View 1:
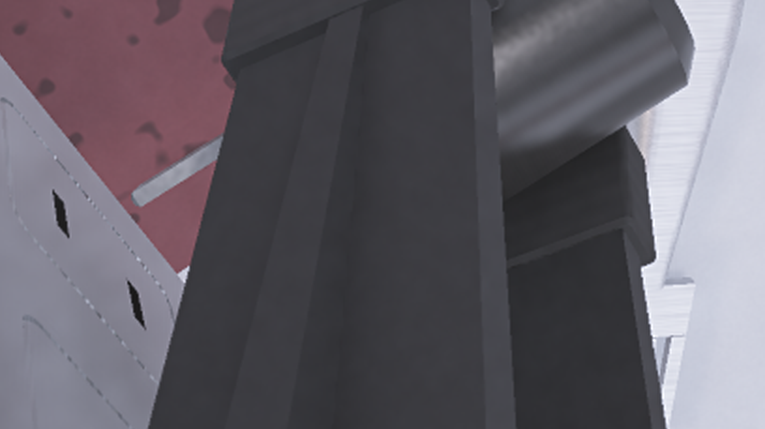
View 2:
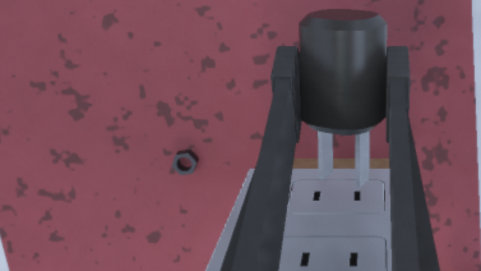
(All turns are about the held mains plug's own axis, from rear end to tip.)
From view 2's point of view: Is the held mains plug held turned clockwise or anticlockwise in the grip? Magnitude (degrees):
26° clockwise
